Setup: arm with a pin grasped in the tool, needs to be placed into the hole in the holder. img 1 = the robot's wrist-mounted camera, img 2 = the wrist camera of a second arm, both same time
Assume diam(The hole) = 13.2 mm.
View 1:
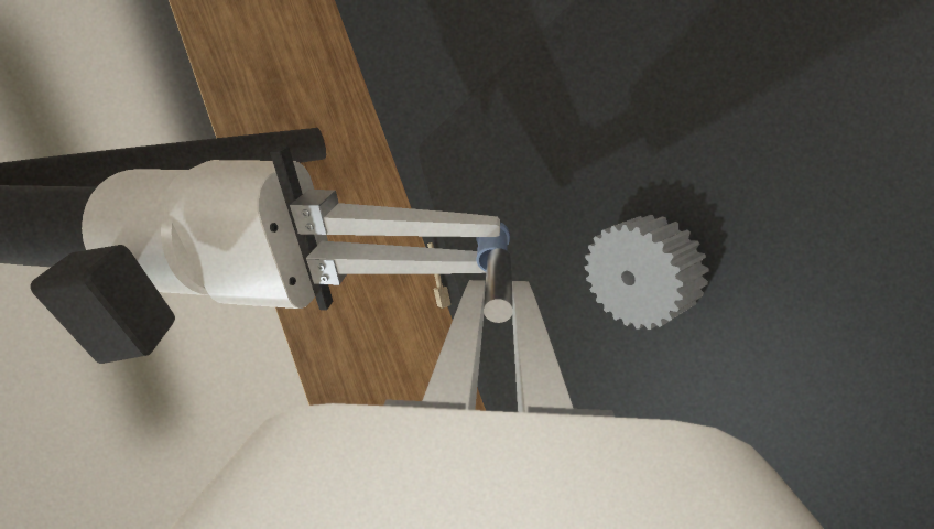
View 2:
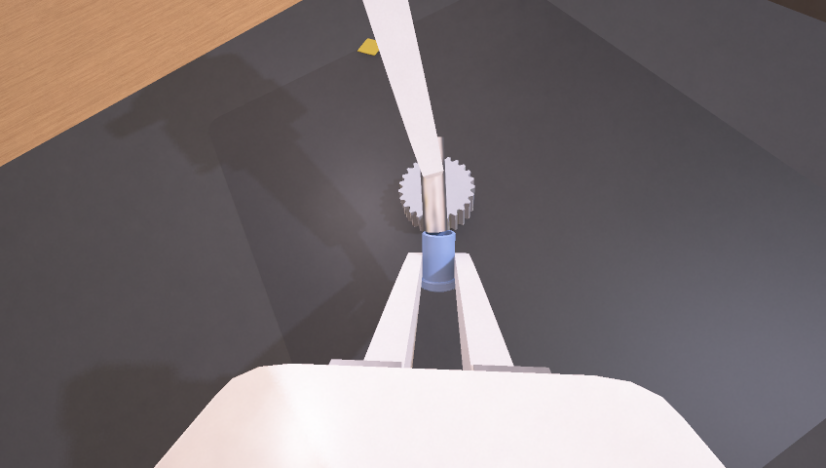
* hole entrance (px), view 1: (491, 260)
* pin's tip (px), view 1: (499, 258)
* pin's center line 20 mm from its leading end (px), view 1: (498, 279)
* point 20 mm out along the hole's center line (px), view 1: (490, 283)
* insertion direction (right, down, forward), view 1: [0.08, -0.55, 0.83]
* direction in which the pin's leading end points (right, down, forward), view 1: [0.08, -0.50, 0.86]
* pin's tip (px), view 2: (435, 229)
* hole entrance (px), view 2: (438, 232)
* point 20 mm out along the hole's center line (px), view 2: (439, 191)
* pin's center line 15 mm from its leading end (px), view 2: (434, 199)
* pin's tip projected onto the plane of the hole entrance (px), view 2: (435, 230)
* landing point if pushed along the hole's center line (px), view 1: (499, 258)
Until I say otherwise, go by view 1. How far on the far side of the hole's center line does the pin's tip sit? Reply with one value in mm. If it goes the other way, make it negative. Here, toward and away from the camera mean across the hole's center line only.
-2
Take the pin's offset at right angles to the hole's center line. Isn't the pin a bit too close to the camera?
Yes
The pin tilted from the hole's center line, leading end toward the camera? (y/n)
no
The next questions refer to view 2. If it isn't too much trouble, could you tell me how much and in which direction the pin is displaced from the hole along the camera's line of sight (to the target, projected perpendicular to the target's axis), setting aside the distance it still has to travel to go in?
4 mm away from the camera
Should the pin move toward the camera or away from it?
toward
